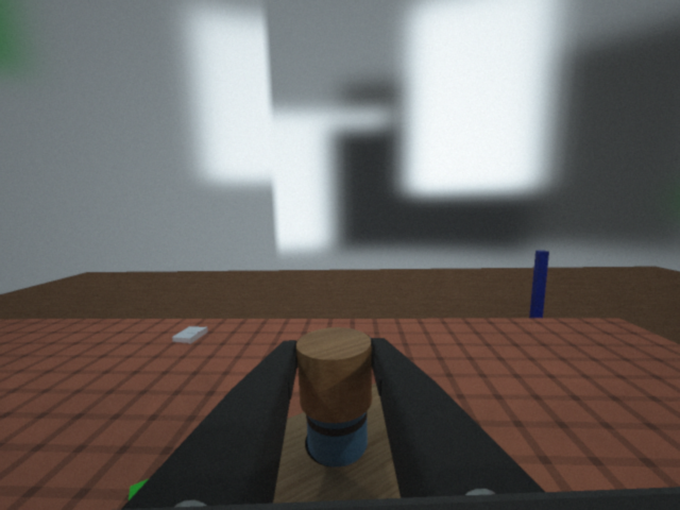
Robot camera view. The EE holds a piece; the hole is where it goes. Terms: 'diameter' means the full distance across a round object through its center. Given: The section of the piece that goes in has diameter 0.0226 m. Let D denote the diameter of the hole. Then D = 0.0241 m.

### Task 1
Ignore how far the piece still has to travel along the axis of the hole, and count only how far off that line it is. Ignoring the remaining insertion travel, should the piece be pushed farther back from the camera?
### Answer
Yes.
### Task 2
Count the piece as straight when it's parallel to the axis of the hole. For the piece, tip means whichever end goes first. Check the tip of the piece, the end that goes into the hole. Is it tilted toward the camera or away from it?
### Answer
Toward the camera
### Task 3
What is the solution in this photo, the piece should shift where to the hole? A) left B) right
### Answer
A
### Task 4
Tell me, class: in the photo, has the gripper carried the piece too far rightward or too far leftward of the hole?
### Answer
It has carried it too far rightward.
